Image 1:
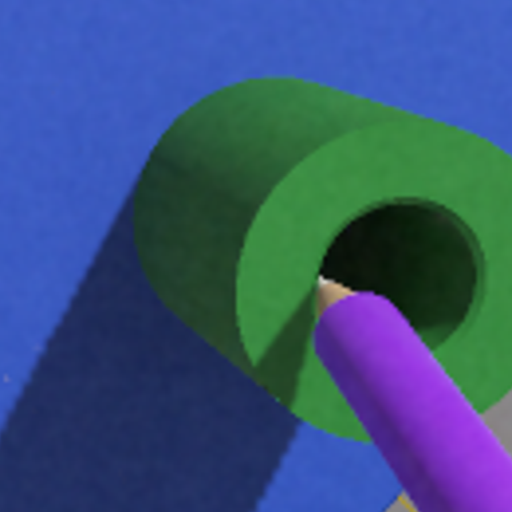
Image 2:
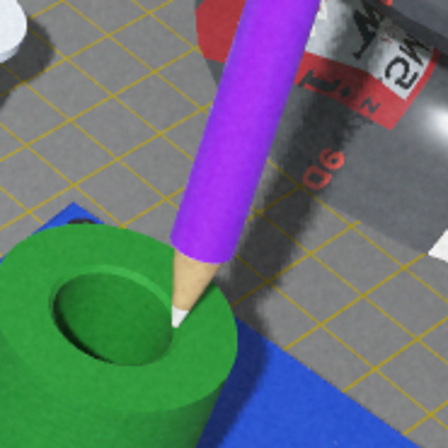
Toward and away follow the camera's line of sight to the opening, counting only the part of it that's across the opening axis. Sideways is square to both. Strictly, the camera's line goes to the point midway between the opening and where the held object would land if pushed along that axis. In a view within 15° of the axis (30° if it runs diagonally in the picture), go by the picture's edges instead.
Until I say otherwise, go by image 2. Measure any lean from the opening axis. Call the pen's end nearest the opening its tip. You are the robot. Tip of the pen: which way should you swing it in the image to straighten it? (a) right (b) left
b

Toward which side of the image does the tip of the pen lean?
Right

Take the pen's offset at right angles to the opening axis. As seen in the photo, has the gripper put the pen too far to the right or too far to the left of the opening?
It has put it too far to the right.

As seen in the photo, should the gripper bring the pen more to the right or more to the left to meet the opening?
It should bring it more to the left.

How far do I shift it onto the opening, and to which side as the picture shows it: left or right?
6.4 mm to the left

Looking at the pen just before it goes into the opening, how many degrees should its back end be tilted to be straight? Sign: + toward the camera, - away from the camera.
+11.1°

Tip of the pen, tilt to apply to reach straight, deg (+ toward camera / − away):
-11.1°

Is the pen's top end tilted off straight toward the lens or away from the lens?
Away from the lens, 11.1 degrees.
